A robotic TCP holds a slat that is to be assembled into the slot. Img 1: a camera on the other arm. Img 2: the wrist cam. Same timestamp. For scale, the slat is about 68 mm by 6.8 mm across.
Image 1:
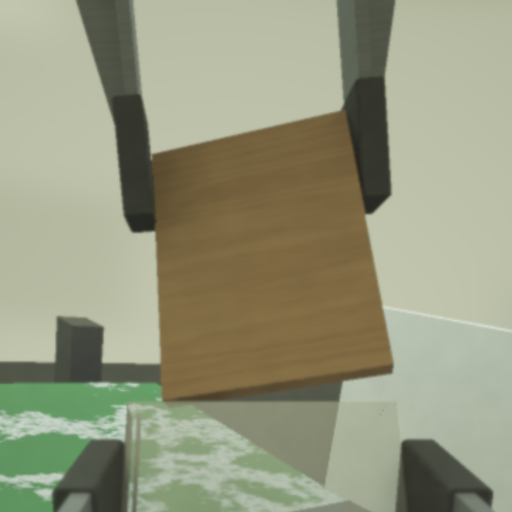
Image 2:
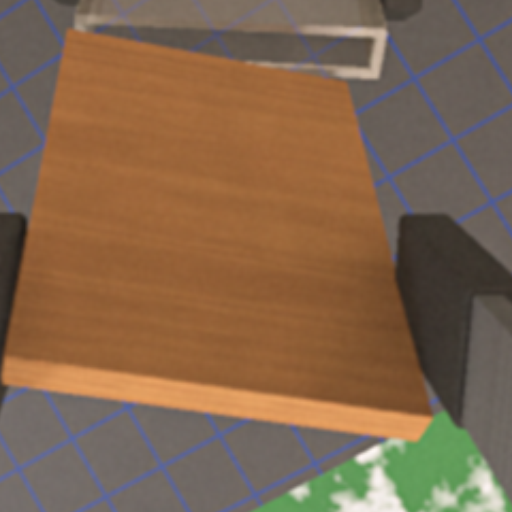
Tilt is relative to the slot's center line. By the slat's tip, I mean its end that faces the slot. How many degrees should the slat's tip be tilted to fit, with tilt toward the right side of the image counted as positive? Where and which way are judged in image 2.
4°
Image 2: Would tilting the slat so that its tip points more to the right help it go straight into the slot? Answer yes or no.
yes
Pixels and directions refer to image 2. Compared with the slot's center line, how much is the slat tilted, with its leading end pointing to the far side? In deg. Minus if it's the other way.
0
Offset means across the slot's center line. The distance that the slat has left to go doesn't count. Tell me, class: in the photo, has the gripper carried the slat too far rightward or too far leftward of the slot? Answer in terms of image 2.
It has carried it too far leftward.
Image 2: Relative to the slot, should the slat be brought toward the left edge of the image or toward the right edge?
It should be brought toward the right edge.
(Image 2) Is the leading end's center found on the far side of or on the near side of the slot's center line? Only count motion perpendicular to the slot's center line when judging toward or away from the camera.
Far side
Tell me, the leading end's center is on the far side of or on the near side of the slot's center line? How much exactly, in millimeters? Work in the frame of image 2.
1.2 mm to the far side
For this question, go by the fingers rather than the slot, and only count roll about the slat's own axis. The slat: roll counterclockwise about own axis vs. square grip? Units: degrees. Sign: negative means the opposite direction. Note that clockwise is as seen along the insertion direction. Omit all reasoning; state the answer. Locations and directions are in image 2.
-12
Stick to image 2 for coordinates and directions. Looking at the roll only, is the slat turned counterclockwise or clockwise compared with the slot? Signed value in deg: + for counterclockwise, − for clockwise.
-12
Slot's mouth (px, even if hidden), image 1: [260, 411]
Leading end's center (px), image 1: [275, 387]
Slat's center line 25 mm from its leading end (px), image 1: [267, 314]
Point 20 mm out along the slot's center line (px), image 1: [259, 349]
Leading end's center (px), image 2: [206, 66]
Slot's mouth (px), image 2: [227, 46]
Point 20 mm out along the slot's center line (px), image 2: [224, 92]
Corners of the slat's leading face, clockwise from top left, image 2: [67, 27], [346, 81], [337, 103], [63, 52]
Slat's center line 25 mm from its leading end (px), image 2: [209, 129]
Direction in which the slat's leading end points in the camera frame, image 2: [0.01, -0.64, 0.77]
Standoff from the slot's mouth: 7.9 mm
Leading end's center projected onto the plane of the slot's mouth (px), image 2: [208, 49]
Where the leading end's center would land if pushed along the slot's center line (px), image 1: [276, 412]
